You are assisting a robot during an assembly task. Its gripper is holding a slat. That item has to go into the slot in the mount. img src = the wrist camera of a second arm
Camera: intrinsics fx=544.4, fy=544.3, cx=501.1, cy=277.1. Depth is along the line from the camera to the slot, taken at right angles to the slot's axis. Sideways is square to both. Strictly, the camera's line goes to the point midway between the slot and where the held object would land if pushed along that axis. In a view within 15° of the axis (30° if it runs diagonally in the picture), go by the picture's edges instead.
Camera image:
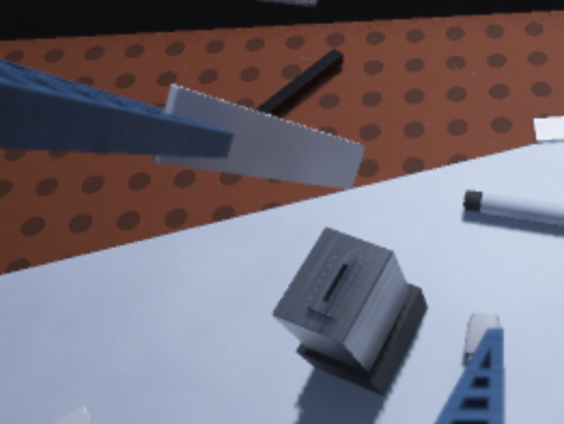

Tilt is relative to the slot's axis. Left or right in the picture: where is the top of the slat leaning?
Left
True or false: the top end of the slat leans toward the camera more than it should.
True
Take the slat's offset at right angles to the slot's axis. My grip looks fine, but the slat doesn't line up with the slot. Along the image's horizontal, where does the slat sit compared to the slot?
To the right of it.
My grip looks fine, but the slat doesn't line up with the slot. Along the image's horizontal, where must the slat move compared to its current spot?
To the left of it.
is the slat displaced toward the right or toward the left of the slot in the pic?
toward the right
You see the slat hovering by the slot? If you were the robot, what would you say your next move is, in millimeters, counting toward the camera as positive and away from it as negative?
+23.0 mm
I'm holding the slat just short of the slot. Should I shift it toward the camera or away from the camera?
I should shift it toward the camera.
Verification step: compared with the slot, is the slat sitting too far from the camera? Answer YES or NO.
YES
